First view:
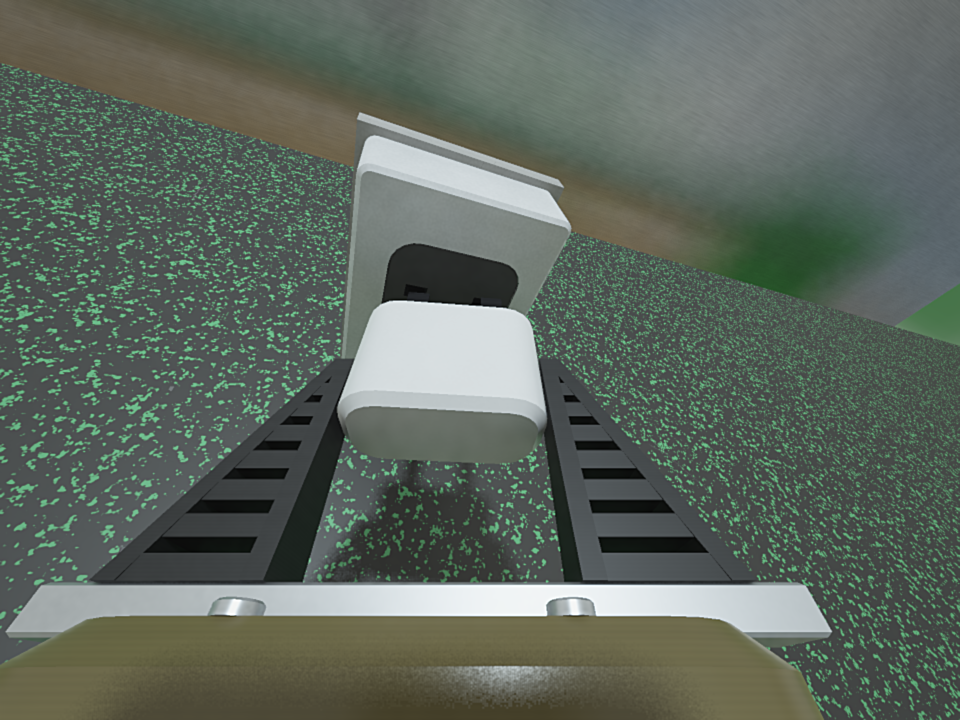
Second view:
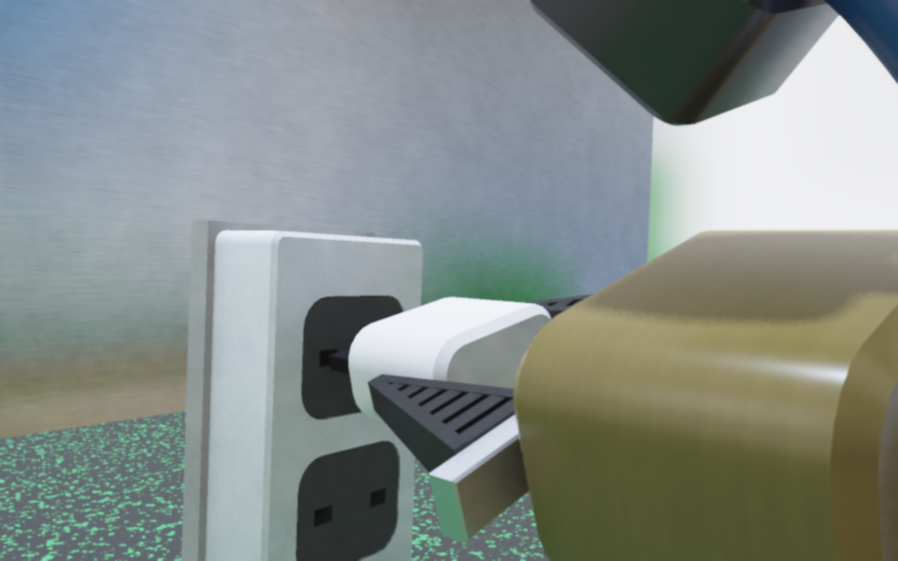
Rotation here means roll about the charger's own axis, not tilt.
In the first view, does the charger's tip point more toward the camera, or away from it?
away
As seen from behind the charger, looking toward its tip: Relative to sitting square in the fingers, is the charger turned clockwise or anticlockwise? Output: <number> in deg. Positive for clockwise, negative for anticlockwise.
5.1
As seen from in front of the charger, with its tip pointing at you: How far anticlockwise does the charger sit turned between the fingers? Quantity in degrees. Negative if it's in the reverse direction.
5.1
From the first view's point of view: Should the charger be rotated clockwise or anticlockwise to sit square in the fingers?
anticlockwise
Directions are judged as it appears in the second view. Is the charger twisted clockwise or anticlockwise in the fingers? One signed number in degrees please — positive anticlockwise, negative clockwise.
-5.1
